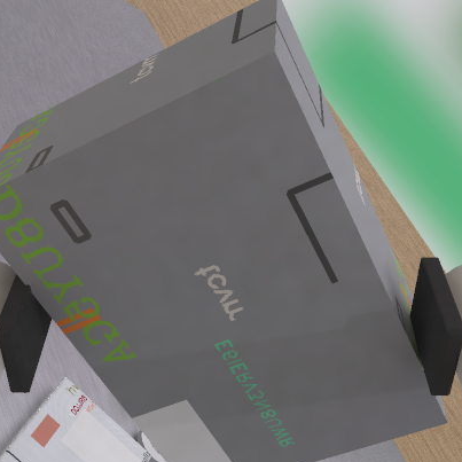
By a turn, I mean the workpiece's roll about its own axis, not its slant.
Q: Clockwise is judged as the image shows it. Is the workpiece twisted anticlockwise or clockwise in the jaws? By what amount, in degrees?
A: Anticlockwise, 27°

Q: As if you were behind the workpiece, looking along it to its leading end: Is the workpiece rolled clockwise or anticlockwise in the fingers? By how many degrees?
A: Anticlockwise, 27°

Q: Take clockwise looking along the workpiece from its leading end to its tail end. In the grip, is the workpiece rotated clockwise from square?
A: Yes
